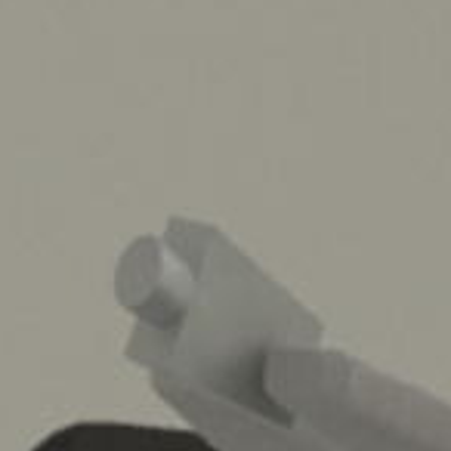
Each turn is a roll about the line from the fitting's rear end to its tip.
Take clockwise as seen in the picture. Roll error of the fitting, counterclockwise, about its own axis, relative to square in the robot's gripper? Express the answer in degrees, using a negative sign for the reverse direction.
-10.3
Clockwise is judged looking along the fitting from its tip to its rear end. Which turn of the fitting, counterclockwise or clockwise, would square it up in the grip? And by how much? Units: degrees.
Counterclockwise, 10.3 degrees
